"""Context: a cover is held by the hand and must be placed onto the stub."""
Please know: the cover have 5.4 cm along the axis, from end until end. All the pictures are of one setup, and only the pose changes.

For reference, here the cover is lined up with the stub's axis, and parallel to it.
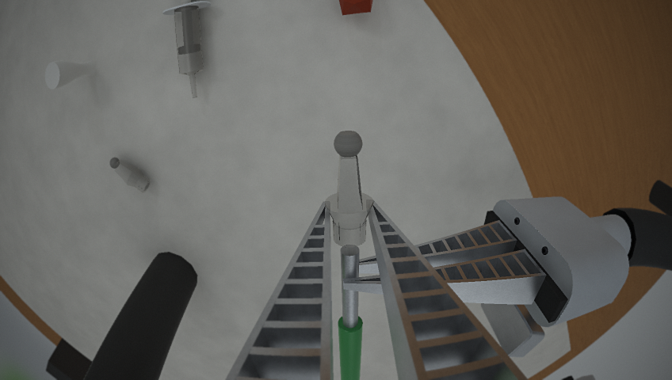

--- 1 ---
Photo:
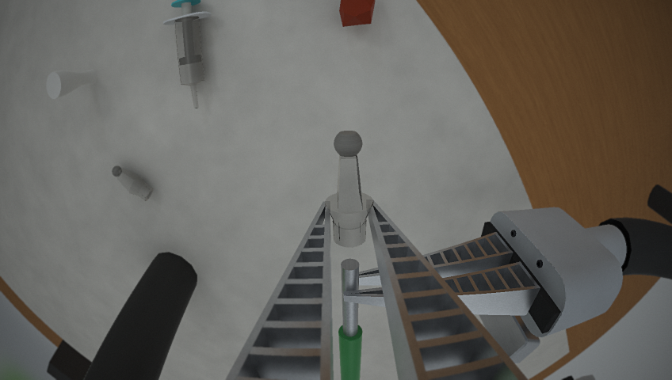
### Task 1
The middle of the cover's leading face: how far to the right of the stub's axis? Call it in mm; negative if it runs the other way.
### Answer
0.0

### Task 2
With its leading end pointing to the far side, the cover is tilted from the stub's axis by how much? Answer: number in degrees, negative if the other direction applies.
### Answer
0

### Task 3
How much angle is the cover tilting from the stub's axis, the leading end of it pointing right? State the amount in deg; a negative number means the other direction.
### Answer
0

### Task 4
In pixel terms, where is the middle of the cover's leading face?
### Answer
x=349, y=238

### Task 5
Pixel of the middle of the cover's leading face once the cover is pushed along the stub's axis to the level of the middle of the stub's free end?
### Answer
x=350, y=264

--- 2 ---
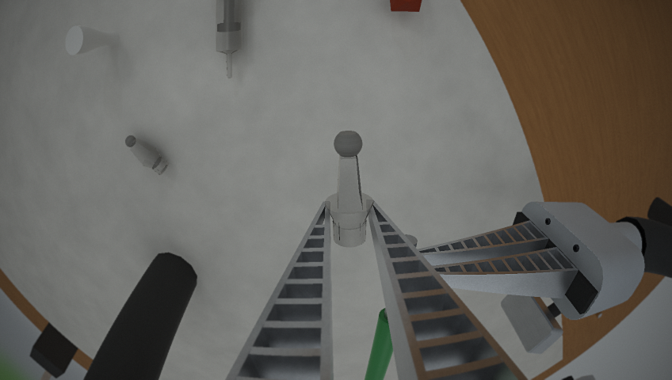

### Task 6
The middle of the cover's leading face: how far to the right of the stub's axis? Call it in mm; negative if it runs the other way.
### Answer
-30.1

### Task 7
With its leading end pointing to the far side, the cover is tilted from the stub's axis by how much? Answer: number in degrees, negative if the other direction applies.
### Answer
+1

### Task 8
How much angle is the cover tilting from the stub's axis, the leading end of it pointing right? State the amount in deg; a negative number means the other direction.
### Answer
+4

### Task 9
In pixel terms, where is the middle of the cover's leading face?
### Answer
x=349, y=238

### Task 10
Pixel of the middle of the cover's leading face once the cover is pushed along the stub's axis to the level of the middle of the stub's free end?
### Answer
x=349, y=239

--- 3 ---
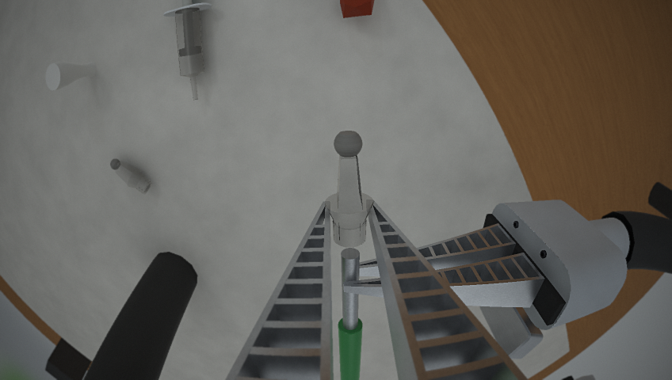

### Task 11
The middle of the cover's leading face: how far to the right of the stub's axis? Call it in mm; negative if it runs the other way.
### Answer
-0.2

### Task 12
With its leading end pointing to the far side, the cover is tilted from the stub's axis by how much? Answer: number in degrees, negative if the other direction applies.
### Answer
0

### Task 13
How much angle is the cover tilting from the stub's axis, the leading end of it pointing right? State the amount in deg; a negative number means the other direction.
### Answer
0

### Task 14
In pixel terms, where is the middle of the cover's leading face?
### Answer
x=349, y=238

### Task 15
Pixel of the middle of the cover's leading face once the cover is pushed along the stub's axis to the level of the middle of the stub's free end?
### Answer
x=349, y=253

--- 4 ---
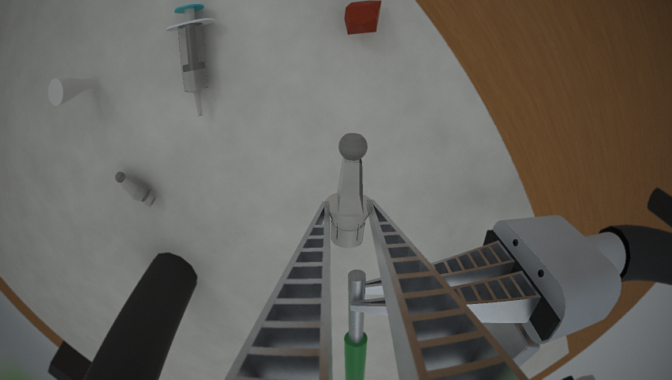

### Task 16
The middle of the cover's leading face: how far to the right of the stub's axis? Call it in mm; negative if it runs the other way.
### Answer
-5.2

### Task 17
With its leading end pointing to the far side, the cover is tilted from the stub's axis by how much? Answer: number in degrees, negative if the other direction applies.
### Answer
+3

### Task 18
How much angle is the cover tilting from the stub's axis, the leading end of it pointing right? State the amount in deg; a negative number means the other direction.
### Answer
-4

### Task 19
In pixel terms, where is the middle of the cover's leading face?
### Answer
x=346, y=238

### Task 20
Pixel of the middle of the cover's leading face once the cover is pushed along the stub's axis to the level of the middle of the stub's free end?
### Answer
x=347, y=273

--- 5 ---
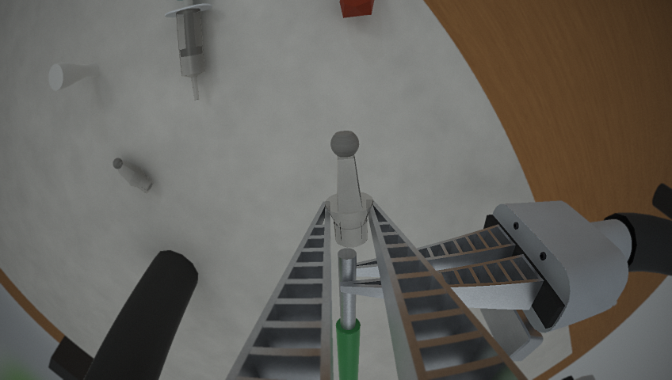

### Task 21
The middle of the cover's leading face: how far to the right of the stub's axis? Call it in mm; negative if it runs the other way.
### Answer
+2.4

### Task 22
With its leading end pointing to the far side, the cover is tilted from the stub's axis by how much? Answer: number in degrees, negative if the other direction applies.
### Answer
0

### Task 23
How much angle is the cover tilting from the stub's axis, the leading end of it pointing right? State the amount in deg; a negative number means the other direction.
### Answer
+3

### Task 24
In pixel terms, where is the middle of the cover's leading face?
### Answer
x=351, y=238

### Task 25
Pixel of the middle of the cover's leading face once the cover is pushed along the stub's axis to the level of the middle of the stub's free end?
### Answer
x=351, y=253

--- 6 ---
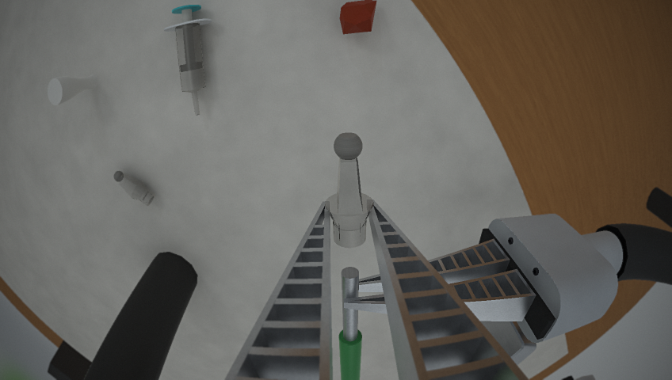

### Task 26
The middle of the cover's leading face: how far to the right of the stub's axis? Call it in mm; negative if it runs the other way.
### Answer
0.0

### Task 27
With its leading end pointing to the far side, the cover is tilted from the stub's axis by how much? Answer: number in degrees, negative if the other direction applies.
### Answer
+3

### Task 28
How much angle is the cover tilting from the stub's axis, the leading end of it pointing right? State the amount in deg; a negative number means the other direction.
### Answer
0

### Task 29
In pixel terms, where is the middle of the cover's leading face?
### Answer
x=349, y=238

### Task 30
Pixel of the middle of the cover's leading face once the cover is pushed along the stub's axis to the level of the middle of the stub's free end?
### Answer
x=350, y=272

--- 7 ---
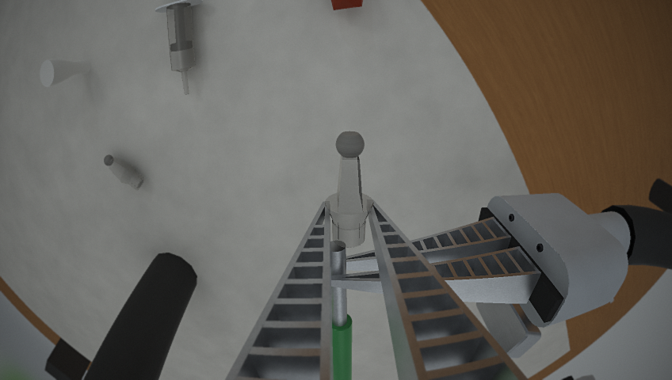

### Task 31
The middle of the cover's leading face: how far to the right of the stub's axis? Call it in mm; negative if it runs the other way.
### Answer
+6.5

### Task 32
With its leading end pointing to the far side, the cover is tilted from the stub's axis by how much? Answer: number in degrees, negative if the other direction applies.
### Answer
+1

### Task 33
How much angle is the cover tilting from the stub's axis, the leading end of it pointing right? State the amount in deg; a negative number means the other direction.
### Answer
-2

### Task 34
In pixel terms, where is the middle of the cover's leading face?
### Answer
x=348, y=238

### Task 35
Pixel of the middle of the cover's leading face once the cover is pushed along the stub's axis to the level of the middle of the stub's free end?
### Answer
x=348, y=243
